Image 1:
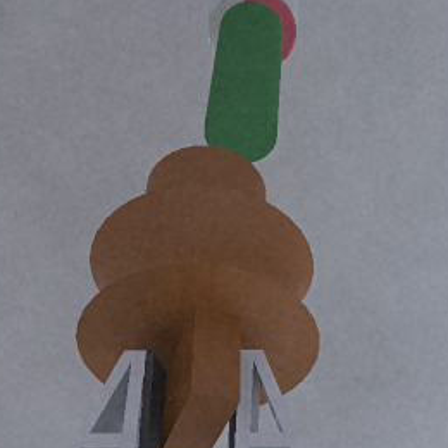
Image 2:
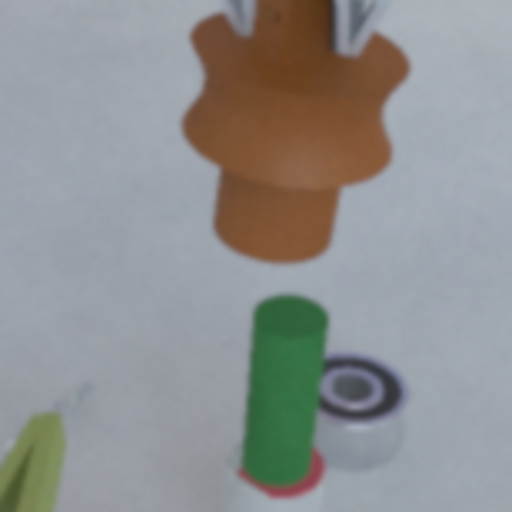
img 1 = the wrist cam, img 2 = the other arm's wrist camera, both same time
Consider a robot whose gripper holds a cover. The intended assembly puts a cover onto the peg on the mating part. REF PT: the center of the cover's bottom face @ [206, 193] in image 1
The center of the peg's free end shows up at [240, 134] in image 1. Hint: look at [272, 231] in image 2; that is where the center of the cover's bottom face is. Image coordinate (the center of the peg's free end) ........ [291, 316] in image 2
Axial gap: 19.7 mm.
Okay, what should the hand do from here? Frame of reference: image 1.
Tilt the cover's back end 4° left, pivoting on its leading end. Move the cover 6 mm right and 1 mm toward the camera. Then push it straight on.
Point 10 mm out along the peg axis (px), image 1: [237, 162]
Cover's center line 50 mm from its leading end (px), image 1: [198, 391]
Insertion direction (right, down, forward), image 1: [0.01, -0.79, 0.61]
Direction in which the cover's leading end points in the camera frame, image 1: [-0.05, -0.78, 0.62]
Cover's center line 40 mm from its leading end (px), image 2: [300, 52]
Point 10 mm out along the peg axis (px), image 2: [295, 276]
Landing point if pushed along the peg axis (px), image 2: [265, 310]
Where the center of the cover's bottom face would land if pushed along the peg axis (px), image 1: [215, 134]
